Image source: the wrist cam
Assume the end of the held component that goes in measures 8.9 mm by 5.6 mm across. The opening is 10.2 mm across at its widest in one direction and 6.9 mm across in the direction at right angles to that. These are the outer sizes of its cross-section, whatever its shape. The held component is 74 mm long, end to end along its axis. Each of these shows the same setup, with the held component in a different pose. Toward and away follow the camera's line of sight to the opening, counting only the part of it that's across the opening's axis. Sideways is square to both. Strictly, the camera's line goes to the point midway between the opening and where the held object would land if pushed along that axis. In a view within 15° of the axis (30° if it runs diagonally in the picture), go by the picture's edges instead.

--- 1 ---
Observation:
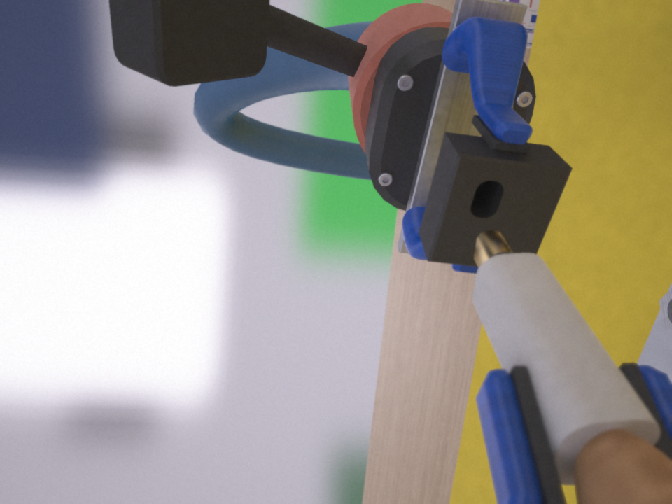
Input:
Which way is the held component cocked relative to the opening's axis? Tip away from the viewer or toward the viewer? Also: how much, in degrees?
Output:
Toward, 3.4°
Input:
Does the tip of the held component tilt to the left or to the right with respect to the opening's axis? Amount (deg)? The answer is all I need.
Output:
Left, 1.3°
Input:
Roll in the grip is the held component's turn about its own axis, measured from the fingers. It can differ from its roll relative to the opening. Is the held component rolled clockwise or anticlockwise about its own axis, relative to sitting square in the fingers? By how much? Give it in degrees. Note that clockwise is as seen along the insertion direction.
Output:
Clockwise, 0.1°
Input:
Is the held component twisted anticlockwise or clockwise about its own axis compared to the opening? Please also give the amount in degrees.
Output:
Anticlockwise, 9.3°
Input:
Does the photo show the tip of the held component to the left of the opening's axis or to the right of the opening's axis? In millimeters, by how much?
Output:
Left, 5 mm
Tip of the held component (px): [487, 246]
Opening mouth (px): [486, 199]
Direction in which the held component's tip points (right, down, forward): [-0.06, -0.57, 0.82]

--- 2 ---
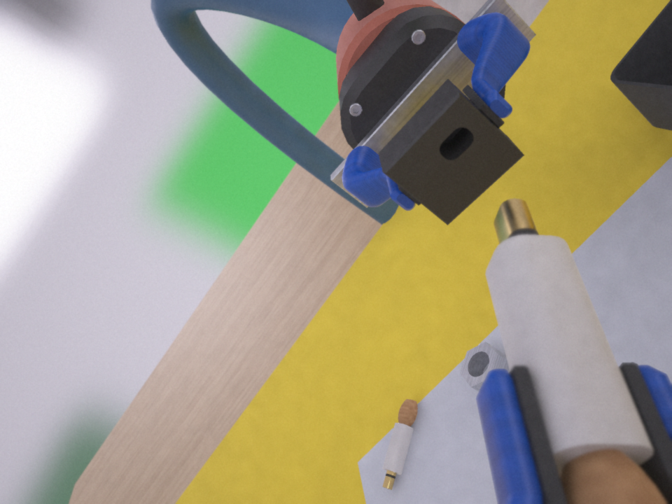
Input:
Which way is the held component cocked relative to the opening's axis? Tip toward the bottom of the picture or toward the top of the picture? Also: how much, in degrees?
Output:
Up, 15.7°
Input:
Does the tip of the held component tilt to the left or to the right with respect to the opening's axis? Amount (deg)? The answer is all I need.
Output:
Right, 0.8°
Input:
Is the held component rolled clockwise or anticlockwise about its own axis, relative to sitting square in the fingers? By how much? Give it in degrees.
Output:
Clockwise, 4.6°
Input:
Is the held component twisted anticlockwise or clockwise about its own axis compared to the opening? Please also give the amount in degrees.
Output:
Anticlockwise, 37.0°
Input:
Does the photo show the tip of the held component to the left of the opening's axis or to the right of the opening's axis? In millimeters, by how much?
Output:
Right, 1 mm
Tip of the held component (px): [509, 213]
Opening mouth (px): [456, 144]
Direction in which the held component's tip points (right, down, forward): [0.01, -0.75, 0.67]

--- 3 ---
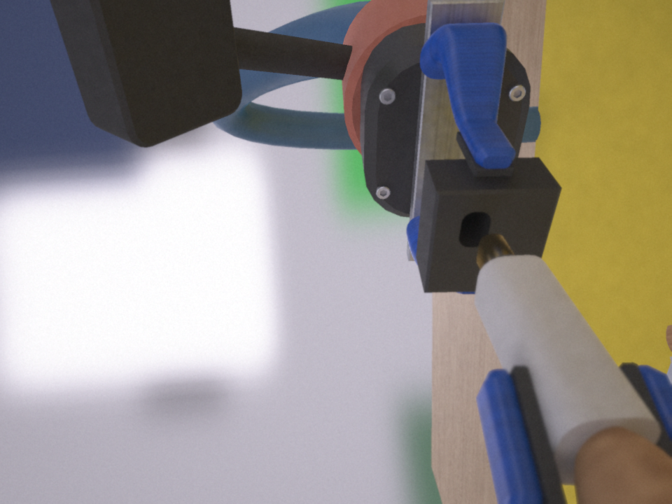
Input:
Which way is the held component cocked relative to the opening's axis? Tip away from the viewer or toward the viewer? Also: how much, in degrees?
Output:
Away, 2.5°
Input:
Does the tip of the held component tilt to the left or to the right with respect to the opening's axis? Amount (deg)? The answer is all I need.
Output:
Left, 3.5°
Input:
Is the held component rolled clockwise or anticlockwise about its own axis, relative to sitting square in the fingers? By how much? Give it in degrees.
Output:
Anticlockwise, 0.1°
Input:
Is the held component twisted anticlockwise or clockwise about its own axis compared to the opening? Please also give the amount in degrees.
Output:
Anticlockwise, 0.4°
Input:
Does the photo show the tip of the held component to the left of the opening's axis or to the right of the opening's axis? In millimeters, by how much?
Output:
Right, 1 mm
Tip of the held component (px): [489, 250]
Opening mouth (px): [474, 230]
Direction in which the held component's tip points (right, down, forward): [-0.04, -0.55, 0.83]

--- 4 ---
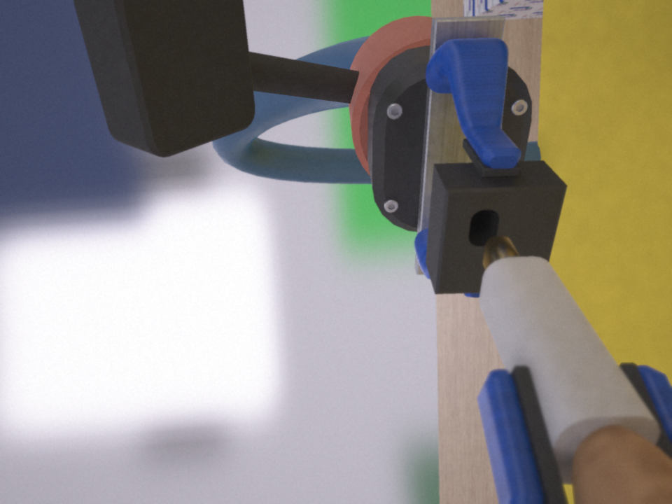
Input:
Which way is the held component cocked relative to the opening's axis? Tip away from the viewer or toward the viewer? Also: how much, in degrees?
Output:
0.0°
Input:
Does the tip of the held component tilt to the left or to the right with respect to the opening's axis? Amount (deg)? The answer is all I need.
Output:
0.0°
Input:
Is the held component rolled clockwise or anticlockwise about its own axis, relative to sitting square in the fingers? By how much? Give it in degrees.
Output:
0.0°
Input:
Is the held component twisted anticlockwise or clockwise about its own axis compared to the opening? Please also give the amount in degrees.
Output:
0.0°
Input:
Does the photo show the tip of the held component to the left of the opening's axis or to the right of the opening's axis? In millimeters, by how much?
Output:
0 mm
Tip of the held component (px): [496, 252]
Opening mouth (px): [483, 228]
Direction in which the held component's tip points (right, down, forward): [-0.01, -0.54, 0.84]

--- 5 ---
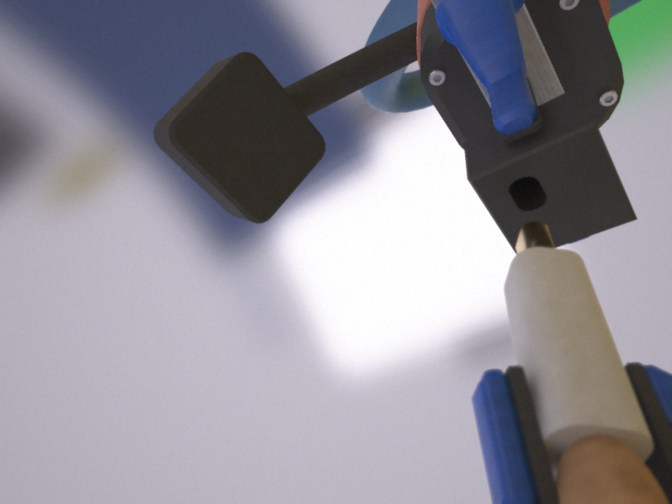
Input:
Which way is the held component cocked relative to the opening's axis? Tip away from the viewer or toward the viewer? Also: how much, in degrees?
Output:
Away, 5.9°
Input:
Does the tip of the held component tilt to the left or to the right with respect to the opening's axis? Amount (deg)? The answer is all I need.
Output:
Left, 1.7°
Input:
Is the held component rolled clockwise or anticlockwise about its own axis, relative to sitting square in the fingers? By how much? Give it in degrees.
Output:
Clockwise, 2.3°
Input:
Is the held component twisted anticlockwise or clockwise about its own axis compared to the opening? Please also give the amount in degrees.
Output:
Clockwise, 36.5°
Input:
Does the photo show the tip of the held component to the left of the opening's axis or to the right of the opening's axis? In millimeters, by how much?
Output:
Left, 1 mm
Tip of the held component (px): [531, 237]
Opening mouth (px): [527, 194]
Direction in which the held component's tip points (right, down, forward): [0.14, -0.62, 0.77]

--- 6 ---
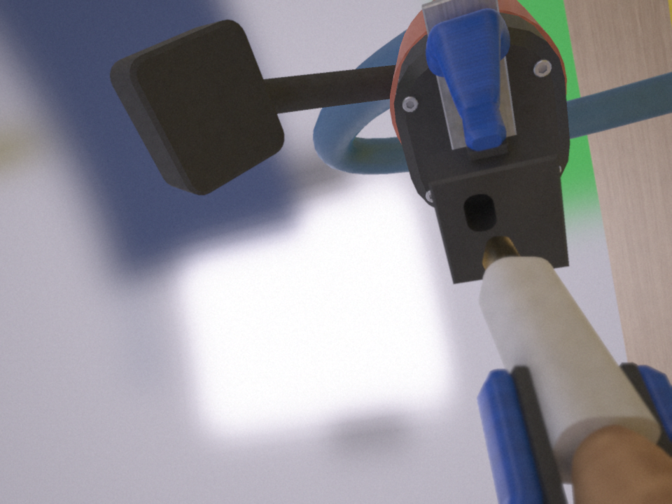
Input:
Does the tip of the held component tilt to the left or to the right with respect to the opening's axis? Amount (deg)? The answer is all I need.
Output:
Left, 9.9°
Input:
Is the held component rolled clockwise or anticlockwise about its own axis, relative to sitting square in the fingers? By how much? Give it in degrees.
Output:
Clockwise, 1.9°
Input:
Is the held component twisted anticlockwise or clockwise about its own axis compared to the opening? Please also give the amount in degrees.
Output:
Clockwise, 18.6°
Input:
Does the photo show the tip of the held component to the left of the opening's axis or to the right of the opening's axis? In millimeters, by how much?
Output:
Right, 2 mm
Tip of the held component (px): [496, 252]
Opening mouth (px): [480, 213]
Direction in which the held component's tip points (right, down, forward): [-0.01, -0.54, 0.84]

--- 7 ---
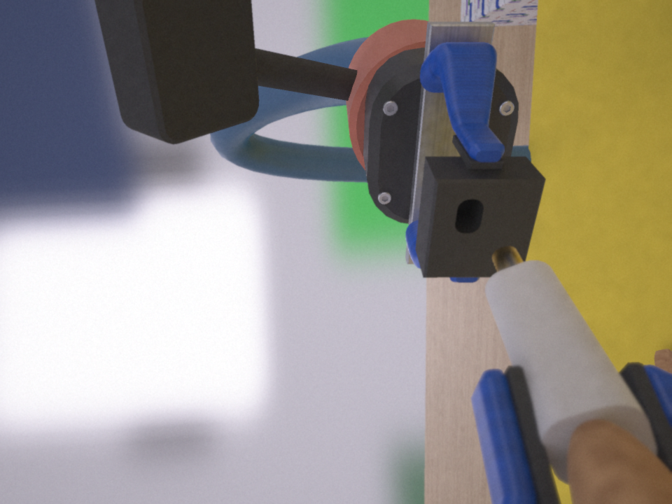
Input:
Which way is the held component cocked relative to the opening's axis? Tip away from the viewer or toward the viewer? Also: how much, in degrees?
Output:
Away, 5.4°
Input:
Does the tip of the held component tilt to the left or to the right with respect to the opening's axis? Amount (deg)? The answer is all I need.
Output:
Right, 1.2°
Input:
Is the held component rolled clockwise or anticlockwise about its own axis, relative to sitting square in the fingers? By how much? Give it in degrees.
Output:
Anticlockwise, 25.1°
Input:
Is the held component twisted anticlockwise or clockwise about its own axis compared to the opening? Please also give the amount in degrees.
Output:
Anticlockwise, 27.0°
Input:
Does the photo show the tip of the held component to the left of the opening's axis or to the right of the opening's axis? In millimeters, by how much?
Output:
Right, 3 mm
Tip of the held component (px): [507, 262]
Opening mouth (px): [469, 216]
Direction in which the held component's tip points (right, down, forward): [0.06, -0.48, 0.88]

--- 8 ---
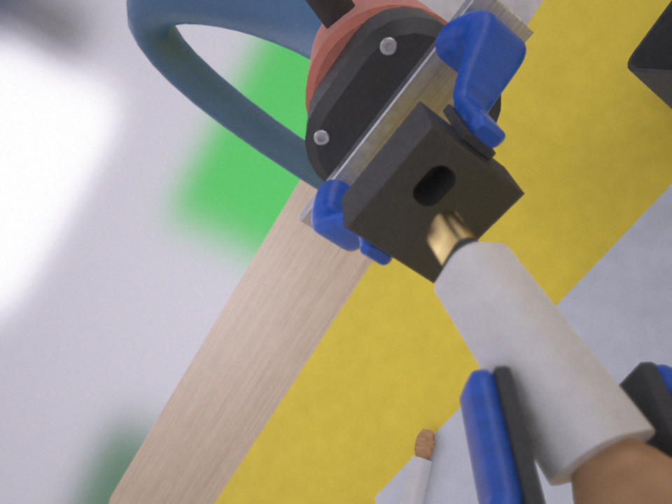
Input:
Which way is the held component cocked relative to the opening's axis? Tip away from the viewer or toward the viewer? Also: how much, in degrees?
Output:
Toward, 18.8°
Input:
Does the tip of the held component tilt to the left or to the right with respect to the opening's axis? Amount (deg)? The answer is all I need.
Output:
Left, 10.0°
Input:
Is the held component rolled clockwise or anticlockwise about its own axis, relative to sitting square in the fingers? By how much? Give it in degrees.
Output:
Clockwise, 20.9°
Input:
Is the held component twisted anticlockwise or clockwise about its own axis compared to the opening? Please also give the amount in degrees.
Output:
Anticlockwise, 18.6°
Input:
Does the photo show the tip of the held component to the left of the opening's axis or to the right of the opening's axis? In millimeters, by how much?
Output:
Left, 2 mm
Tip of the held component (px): [440, 226]
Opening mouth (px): [434, 186]
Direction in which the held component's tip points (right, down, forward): [-0.30, -0.68, 0.67]
